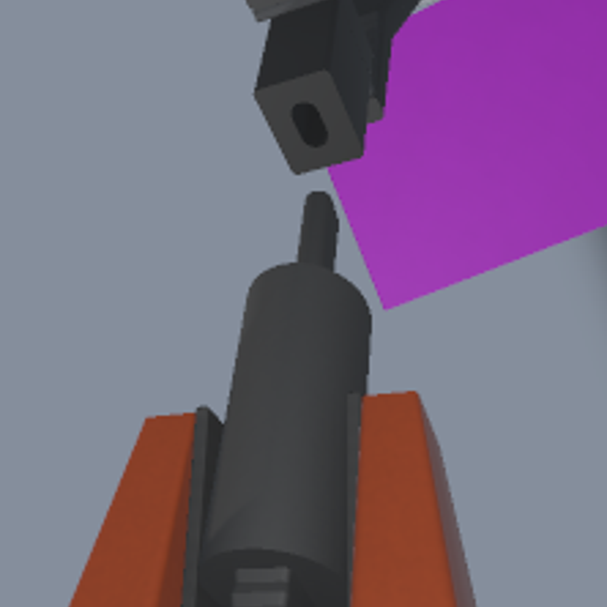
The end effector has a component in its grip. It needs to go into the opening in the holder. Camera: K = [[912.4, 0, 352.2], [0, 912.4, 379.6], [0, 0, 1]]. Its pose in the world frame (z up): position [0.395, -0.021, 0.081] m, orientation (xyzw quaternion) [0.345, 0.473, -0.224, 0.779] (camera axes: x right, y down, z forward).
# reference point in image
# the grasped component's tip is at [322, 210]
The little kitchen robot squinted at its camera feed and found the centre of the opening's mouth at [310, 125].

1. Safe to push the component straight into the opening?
Not yet. Tilt the component's rear end 3.6° towards the camera, pivoting on its leading end. Twist it 7.8° counterclockwise, as seen from its rear end. Move the component 3 mm left and 2 mm towards the camera. Then guide it straight in.
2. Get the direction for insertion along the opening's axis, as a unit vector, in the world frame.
[-0.12, -0.99, -0.10]
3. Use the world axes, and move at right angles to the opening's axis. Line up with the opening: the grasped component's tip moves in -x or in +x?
-x
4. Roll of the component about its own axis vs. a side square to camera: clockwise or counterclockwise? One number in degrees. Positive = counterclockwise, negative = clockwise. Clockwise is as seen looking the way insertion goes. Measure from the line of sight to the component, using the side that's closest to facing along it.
19.6
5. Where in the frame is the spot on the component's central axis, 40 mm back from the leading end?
[285, 509]
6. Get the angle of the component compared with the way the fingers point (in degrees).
11.5°
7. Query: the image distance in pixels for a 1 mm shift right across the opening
7.9
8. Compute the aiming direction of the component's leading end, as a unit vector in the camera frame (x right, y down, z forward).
[0.07, -0.81, 0.59]
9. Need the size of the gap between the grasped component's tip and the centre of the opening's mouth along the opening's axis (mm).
13 mm
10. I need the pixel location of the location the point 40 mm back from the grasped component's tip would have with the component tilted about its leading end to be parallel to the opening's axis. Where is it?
[285, 495]
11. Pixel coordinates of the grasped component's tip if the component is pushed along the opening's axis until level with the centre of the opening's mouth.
[331, 142]
